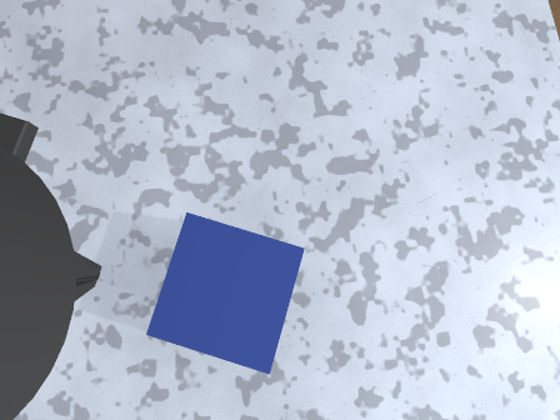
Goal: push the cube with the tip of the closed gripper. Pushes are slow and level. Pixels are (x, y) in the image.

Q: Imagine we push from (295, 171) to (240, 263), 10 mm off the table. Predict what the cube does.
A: It slides along with almost no turn.
